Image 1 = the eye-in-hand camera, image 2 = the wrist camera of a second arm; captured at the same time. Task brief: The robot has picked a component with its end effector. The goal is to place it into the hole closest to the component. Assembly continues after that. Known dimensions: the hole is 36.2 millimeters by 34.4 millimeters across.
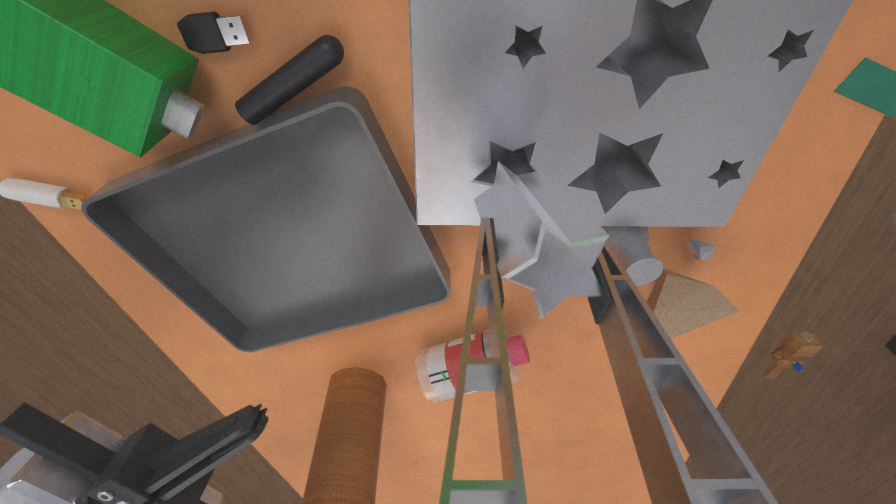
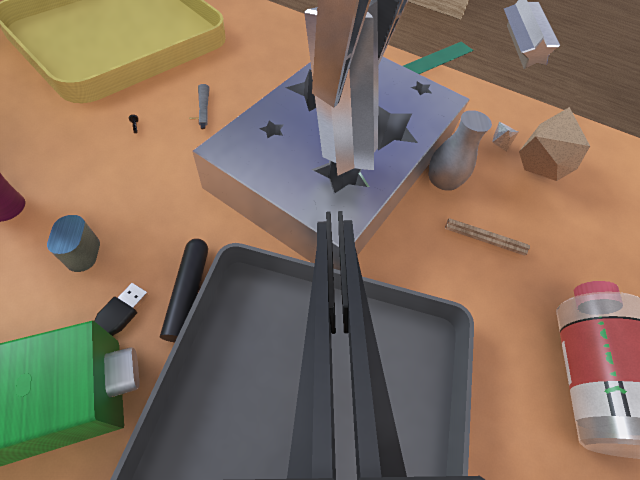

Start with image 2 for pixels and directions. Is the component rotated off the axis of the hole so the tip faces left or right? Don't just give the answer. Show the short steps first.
Tip at [351, 159]
50 mm back along its center line: [347, 80]
If it were straight, that would be at [367, 89]
The difference has a component of 22.2 px left
At about 1.95 px/mm, that's 22.2 / 1.95 = 11.4 mm
Its back end leans asin(11.4 / 50) = 13° that way, so its tip points right
Final answer: Right
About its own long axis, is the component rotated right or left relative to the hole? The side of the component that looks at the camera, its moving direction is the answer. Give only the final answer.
Left
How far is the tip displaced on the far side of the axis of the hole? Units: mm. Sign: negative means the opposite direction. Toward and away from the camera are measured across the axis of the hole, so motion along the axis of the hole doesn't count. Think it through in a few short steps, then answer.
Image 2: tip at [351, 159], hole at [343, 171]
Image 1: tip at [510, 194], hole at [509, 171]
Let g be the gap along the axis, d the offset away from image 2's camera, and s the offset to the right in image 2
s ≈ 3.8 mm
In image 2 it looks 8.1 mm out along the axis: 0.68 g + 0.73 d - 0.01 s = 8.1
In image 1 it looks -2.6 mm across the axis (right is positive): 1.0 d + 0.08 s = -2.6
Solving: g = 15.1 mm, d = -2.9 mm
Final answer: -2.9
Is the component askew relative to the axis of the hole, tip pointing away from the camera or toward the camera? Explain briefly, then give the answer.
If it were straight, the component would be seen about 45° from end-on
It's seen about 54° from end-on
Its back end leans 54 - 45 = 9° away from the camera, so its tip points toward the camera
Final answer: Toward
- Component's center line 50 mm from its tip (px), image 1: [534, 232]
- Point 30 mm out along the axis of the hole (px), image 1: [518, 203]
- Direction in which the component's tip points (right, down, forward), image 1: [-0.04, -0.43, 0.90]
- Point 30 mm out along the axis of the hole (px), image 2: [350, 136]
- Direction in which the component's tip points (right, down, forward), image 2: [0.11, 0.66, 0.74]
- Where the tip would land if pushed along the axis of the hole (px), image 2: [348, 175]
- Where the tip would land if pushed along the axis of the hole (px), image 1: [506, 179]
